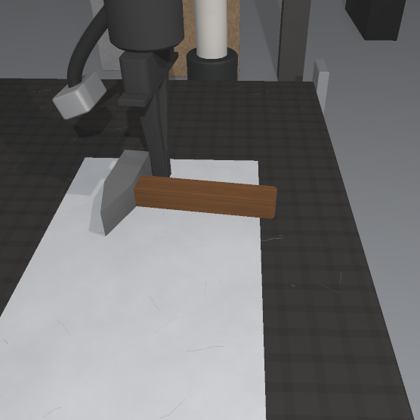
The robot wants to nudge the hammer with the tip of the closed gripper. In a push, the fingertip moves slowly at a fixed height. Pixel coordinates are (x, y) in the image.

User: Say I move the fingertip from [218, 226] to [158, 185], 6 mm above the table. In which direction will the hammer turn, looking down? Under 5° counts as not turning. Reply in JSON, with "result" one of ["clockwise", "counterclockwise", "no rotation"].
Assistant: {"result": "counterclockwise"}
